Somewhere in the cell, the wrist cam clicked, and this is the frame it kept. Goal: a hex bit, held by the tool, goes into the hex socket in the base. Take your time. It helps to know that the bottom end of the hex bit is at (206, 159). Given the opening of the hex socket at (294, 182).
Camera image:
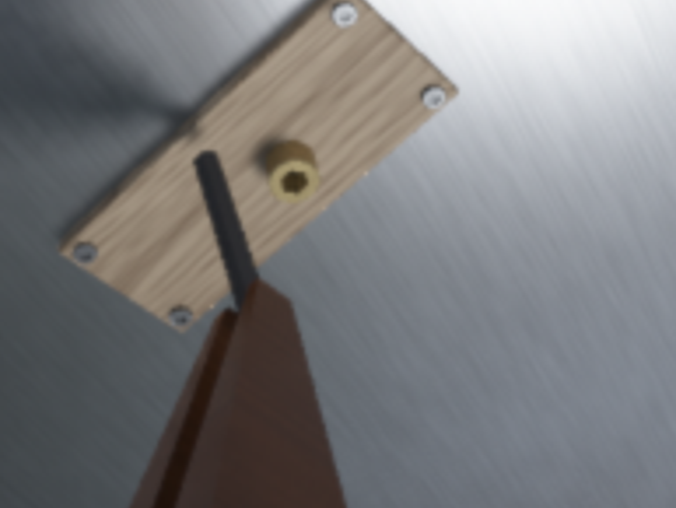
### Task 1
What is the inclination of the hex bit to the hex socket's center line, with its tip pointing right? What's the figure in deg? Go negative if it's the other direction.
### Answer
-10.2
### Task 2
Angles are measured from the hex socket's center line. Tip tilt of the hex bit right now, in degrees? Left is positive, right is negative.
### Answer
+10.2°
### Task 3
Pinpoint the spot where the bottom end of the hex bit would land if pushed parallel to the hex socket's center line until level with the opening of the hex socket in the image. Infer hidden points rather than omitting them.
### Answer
(206, 155)
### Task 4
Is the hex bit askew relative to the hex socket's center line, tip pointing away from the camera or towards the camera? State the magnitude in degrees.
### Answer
Towards, 5.1 deg
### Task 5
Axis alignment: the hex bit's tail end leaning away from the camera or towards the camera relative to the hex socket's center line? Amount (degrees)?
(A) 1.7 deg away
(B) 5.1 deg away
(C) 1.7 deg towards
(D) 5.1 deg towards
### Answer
B
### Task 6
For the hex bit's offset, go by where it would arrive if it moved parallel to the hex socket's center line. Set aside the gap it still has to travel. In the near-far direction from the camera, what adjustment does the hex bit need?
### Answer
Move it farther from the camera.
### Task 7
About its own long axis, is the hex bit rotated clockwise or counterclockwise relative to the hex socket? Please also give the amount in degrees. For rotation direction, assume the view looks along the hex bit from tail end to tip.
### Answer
Can't tell exactly from this view: probably between 17.0 deg clockwise and 19.0 deg counterclockwise. I'd look again from closer, or from another side.
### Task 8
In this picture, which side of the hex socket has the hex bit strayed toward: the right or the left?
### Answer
It has strayed toward the left.
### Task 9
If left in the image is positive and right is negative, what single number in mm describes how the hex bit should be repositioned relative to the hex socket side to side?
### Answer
-22.3 mm
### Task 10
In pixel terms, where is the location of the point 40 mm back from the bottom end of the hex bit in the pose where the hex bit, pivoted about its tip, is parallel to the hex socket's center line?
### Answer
(207, 265)
